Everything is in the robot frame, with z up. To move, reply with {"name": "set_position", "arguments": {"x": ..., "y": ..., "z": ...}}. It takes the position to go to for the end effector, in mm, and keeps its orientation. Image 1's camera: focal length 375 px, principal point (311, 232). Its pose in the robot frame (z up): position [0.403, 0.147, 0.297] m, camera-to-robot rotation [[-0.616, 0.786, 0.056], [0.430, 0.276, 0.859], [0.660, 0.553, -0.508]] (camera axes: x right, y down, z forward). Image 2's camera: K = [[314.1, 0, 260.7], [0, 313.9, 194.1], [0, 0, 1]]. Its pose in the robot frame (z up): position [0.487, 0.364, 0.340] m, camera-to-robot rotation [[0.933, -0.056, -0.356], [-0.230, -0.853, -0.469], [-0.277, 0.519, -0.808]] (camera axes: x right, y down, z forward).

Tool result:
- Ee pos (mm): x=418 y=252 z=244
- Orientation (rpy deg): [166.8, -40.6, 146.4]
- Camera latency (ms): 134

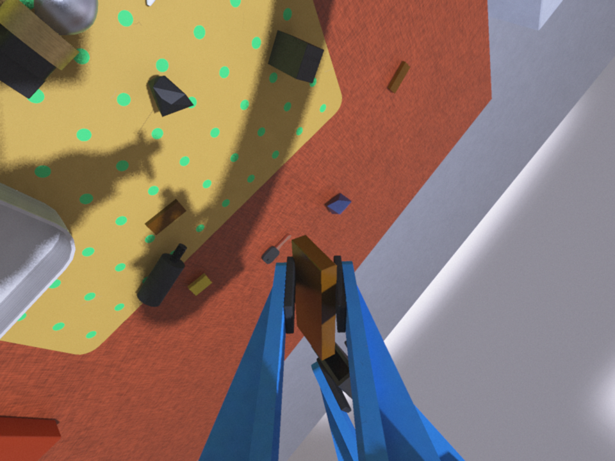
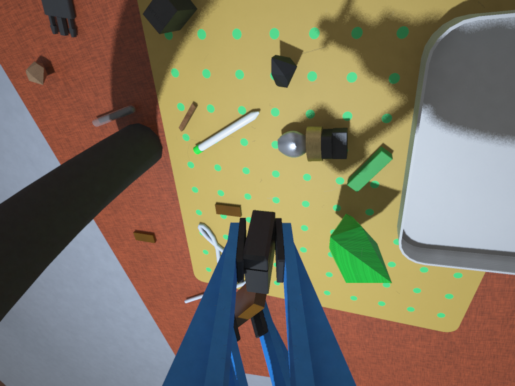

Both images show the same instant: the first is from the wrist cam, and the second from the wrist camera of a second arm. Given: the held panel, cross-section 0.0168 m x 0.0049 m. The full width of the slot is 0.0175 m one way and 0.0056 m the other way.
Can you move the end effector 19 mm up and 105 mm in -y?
{"name": "set_position", "arguments": {"x": 418, "y": 147, "z": 263}}

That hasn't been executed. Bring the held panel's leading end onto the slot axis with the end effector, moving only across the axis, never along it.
{"name": "set_position", "arguments": {"x": 418, "y": 252, "z": 244}}
